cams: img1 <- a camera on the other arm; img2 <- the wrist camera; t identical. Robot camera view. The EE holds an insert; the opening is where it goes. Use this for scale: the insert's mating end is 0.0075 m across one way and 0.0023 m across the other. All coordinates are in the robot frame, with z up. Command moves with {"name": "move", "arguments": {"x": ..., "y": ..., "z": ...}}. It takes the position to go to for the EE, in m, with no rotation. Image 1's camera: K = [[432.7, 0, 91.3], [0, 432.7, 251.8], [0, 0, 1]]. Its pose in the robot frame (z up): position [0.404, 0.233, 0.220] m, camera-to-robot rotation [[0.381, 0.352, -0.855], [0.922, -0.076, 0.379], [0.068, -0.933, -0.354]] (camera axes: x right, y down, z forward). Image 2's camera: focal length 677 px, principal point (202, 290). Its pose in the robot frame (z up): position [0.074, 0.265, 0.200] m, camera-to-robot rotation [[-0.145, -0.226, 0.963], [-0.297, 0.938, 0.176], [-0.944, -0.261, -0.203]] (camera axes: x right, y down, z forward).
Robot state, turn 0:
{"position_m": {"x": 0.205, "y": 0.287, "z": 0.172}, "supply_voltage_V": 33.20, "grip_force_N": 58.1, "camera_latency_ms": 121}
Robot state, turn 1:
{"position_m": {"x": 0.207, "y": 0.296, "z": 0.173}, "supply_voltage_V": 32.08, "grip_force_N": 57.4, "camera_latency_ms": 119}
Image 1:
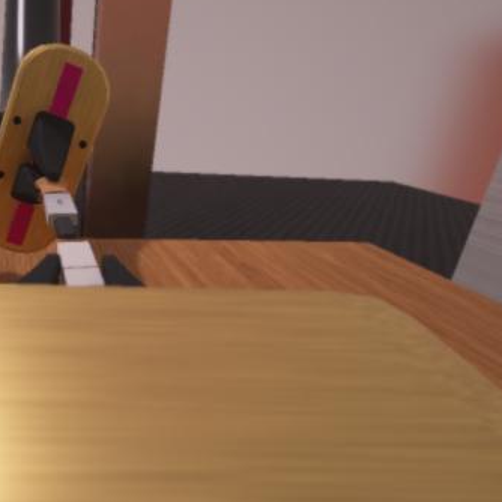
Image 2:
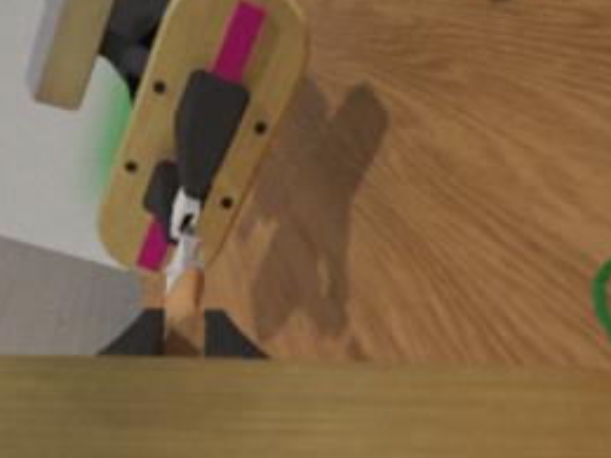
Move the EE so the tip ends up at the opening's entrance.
{"name": "move", "arguments": {"x": 0.218, "y": 0.294, "z": 0.172}}

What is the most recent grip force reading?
57.4 N

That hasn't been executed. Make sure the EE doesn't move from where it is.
{"name": "move", "arguments": {"x": 0.207, "y": 0.296, "z": 0.173}}

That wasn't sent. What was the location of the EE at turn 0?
{"x": 0.205, "y": 0.287, "z": 0.172}
